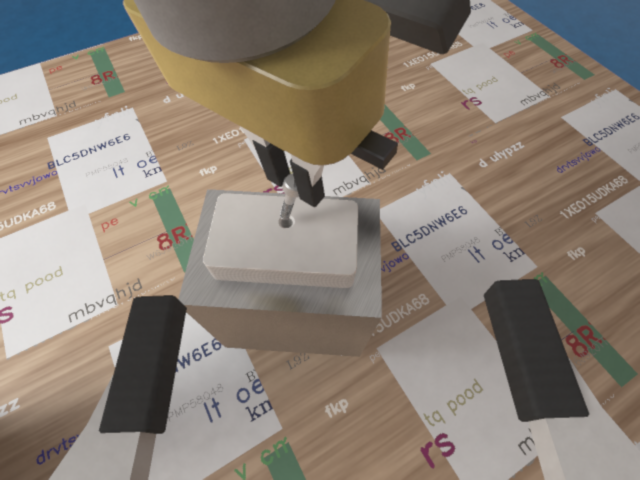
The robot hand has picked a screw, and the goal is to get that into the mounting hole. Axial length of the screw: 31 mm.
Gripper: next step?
Tilt the screw's tail end 15° left, pivoting on its lower end. Then guide it straight in.
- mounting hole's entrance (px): (286, 221)
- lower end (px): (284, 215)
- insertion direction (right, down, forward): [0.00, 0.47, 0.88]
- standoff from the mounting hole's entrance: 6.6 mm
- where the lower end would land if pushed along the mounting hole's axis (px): (285, 221)
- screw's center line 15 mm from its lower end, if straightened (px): (282, 201)
